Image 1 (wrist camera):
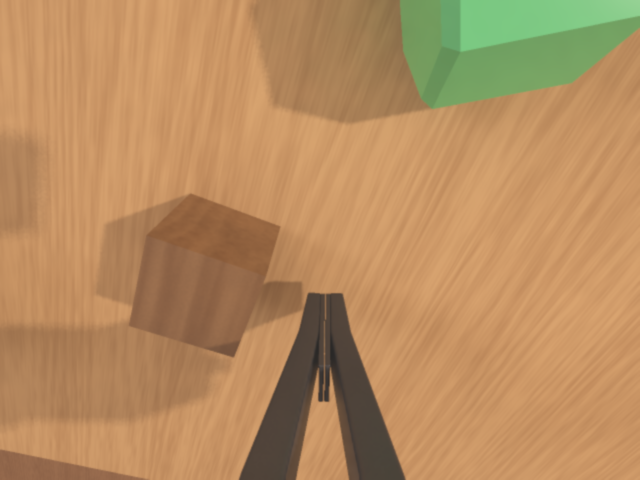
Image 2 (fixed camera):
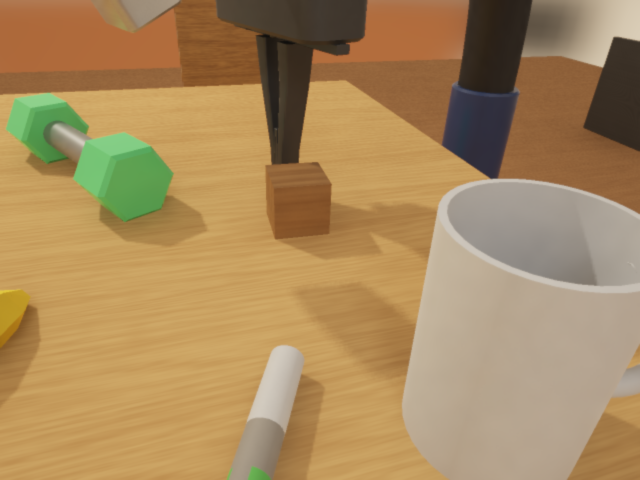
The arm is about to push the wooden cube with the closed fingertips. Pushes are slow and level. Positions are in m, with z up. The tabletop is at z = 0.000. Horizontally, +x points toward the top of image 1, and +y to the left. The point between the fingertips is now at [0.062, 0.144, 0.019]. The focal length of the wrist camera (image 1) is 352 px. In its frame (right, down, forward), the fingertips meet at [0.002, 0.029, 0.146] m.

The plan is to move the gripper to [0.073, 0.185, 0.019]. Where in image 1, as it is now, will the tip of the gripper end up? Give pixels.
[224, 287]

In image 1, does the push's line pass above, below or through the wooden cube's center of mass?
Below it

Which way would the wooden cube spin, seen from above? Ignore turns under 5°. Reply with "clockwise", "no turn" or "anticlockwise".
clockwise
